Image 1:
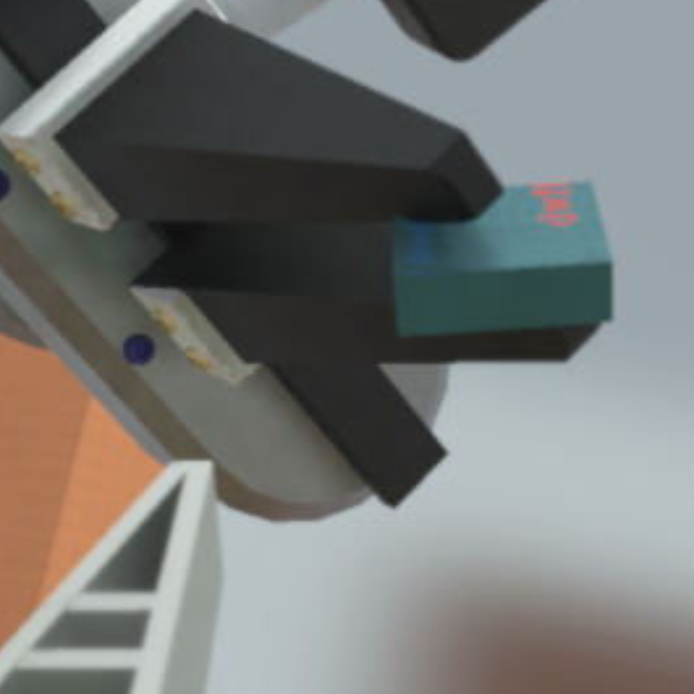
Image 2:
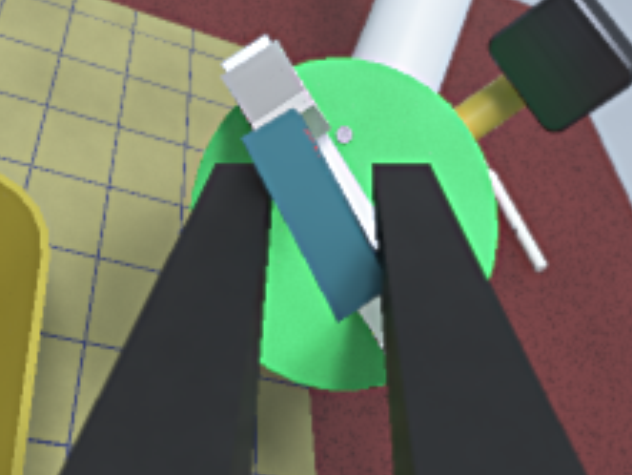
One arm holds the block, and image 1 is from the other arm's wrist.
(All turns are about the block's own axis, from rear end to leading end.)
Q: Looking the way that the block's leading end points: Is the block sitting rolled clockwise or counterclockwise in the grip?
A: Counterclockwise
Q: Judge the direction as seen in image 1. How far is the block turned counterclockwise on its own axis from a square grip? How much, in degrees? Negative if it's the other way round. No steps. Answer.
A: -30
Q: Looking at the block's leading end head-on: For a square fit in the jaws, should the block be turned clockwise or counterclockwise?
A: Counterclockwise
